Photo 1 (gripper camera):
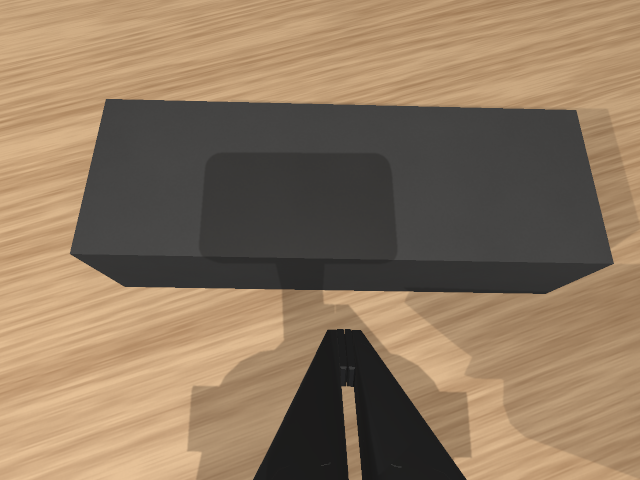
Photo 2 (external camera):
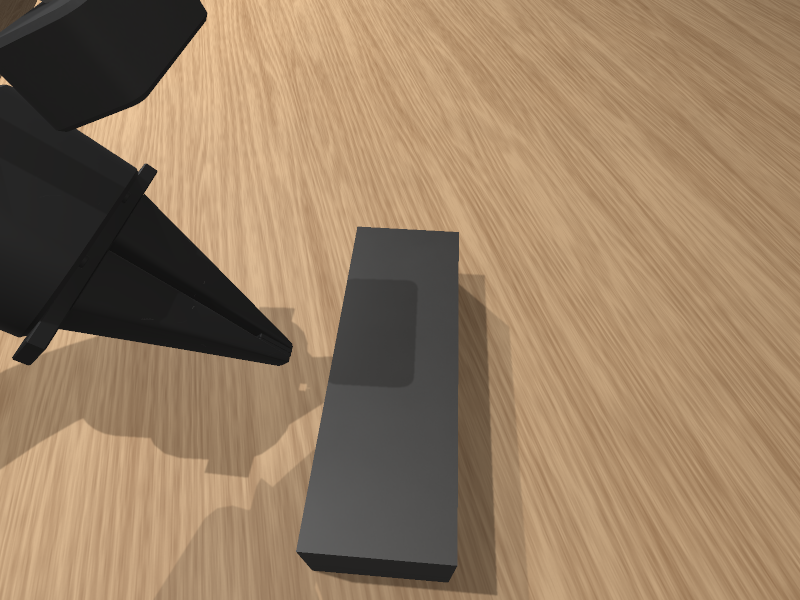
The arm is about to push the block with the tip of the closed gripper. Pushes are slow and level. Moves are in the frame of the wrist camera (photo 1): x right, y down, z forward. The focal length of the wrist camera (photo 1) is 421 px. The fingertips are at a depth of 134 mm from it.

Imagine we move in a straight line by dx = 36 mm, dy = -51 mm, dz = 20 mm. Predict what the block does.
It slides, and turns counterclockwise by about 20° (seen from above).
